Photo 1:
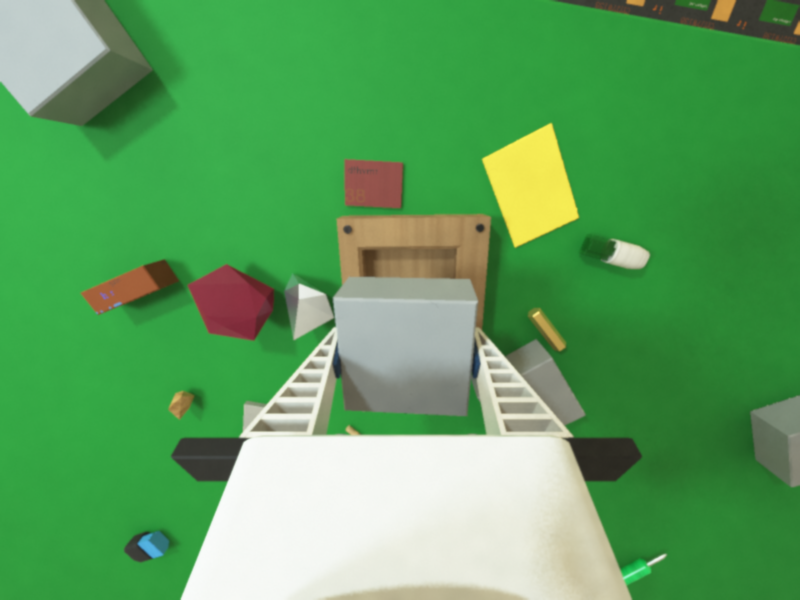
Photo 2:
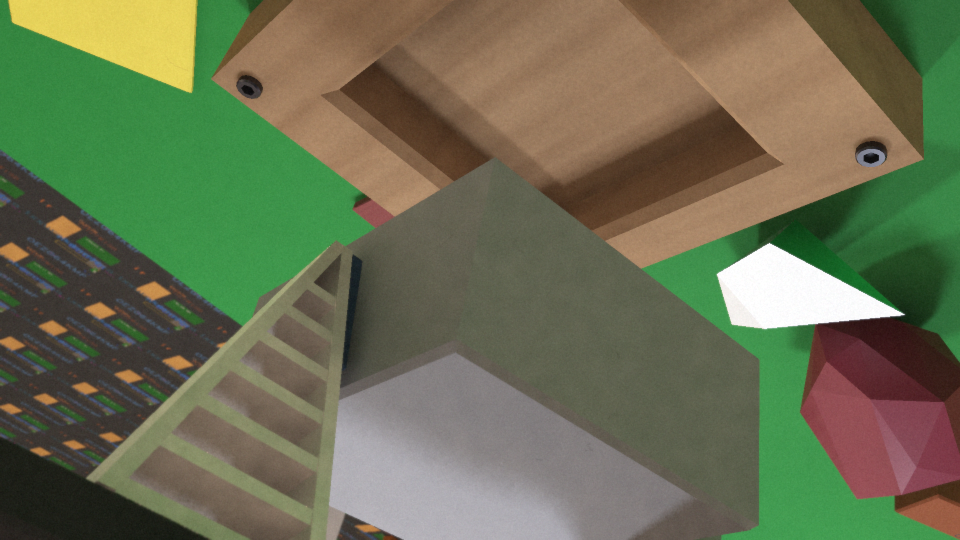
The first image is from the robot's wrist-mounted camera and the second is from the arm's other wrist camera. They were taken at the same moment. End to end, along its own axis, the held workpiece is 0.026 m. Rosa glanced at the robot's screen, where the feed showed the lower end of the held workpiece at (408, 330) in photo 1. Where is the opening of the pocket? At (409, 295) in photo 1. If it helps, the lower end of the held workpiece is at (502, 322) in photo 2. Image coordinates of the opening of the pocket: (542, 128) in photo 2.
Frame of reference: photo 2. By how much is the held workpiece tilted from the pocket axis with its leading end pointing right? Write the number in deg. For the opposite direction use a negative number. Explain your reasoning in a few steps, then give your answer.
Leading end at (502, 322)
20 mm back along its center line: (478, 450)
If it were straight, that would be at (466, 446)
The difference has a component of 12.3 px right
At about 7.6 px/mm, that's 12.3 / 7.6 = 1.6 mm
Its tail end leans asin(1.6 / 20) = 5° that way, so its leading end points left
So: -5
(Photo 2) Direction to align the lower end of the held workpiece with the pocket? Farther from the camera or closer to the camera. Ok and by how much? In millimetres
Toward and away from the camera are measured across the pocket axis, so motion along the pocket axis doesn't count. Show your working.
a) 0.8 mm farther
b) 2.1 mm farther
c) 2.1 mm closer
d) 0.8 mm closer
Photo 2: leading end at (502, 322), pocket at (542, 128)
Photo 1: leading end at (408, 330), pocket at (409, 295)
Let g be the gap along the axis, d the offset away from photo 2's camera, and s the offset to the right in photo 2
s ≈ 2.5 mm
In photo 2 it looks 28.0 mm out along the axis: 0.72 g + 0.69 d - 0.01 s = 28.0
In photo 1 it looks 16.1 mm out along the axis: 0.32 g - 0.79 d + 0.52 s = 16.1
Solving: g = 41.0 mm, d = -2.1 mm
So: b
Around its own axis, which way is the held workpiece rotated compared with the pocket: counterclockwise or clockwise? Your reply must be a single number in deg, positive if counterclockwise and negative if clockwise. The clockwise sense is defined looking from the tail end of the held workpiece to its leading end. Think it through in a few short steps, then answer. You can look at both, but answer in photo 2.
Across its leading end, its midline runs from (367, 235) to (614, 395)
Matched to the pocket, that would run from (366, 235) to (616, 395)
So it's rolled about 1° clockwise
So: -1
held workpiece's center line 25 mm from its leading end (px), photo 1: (404, 361)
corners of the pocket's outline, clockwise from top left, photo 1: (361, 250), (457, 249), (453, 336), (366, 336)
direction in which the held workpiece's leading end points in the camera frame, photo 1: [0.07, -0.39, 0.92]
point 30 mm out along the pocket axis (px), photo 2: (500, 267)
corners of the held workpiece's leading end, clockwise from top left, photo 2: (268, 293), (496, 158), (750, 353), (505, 429)
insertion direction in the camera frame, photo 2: [0.24, -0.79, 0.56]
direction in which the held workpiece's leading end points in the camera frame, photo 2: [0.16, -0.81, 0.56]
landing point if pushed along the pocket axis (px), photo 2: (558, 124)
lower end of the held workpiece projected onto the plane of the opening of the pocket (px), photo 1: (408, 300)
